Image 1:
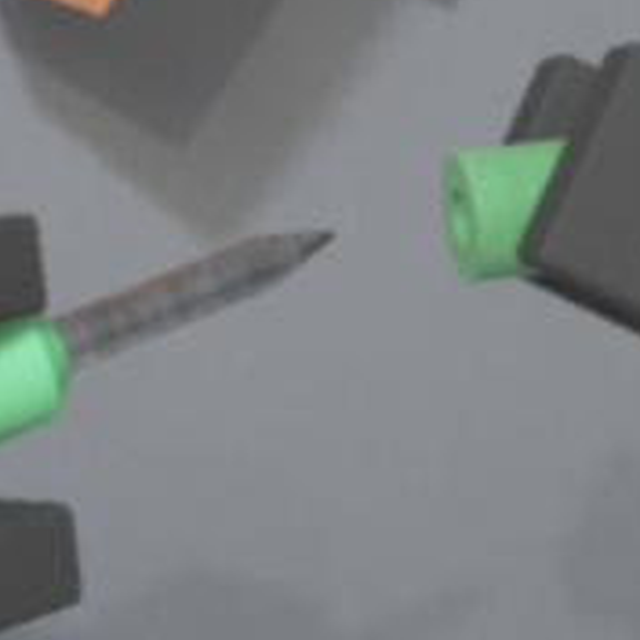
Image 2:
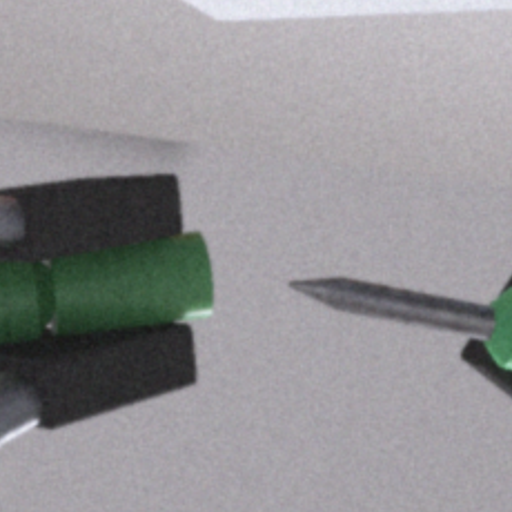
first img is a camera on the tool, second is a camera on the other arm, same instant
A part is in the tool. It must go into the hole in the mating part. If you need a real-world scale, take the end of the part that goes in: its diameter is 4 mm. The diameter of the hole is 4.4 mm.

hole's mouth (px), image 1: [459, 218]
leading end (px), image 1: [333, 233]
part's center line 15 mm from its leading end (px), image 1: [160, 304]
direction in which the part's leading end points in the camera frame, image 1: [0.90, -0.32, 0.30]
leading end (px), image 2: [288, 283]
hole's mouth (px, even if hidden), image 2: [202, 273]
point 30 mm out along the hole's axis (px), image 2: [442, 244]
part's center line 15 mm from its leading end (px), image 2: [414, 308]
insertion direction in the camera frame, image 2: [-0.98, 0.09, -0.20]
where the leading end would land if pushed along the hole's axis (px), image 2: [203, 294]
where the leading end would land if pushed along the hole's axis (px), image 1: [467, 216]
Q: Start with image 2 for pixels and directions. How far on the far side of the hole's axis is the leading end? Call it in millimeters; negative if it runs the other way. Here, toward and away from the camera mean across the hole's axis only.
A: 1
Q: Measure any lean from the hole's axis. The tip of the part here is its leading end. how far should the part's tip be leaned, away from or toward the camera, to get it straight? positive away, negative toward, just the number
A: -11°
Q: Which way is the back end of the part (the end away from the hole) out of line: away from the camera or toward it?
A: Toward it
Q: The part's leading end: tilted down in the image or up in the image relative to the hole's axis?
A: up
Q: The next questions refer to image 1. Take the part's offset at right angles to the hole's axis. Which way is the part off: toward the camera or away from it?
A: Toward the camera, 2 mm.
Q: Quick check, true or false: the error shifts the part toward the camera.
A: True
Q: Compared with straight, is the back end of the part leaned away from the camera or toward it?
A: Toward the camera
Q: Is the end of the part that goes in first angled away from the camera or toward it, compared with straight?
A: away
